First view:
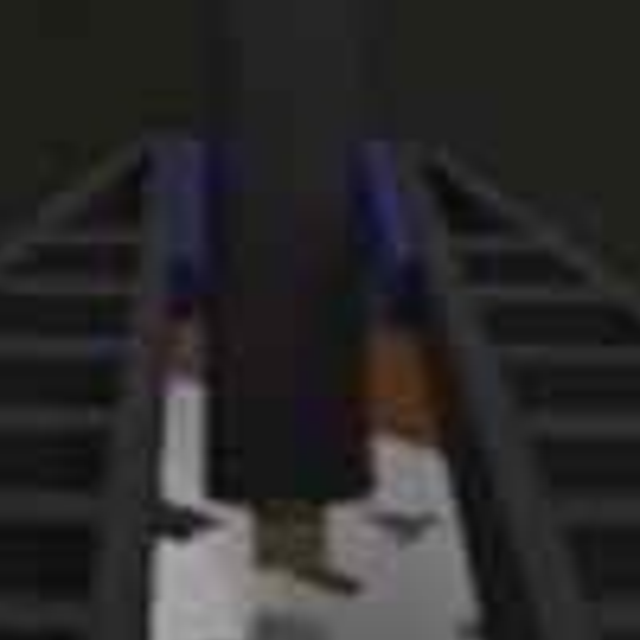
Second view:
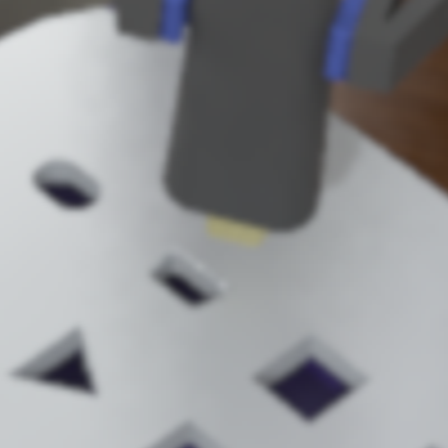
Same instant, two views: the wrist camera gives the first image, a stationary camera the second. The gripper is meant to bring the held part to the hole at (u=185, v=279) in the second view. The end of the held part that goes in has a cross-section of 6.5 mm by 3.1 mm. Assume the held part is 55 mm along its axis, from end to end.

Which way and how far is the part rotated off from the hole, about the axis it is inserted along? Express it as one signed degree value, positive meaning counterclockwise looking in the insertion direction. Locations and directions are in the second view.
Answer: +33.1°
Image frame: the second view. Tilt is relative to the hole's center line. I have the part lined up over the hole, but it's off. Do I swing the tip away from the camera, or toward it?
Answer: Toward the camera.
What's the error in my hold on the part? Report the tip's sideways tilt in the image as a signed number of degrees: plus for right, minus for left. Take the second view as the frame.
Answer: -5.5°
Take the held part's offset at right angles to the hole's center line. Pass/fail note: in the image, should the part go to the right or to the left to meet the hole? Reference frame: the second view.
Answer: To the left
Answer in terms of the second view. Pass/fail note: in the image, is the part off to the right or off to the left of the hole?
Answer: Off to the right
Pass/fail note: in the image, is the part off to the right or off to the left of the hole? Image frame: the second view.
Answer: Off to the right
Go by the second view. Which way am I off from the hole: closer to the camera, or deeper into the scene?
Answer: Deeper into the scene.
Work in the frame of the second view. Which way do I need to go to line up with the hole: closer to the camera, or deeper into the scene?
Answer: Closer to the camera.
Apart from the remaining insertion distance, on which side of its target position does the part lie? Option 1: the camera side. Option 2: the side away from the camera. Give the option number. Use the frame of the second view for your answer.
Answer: 2
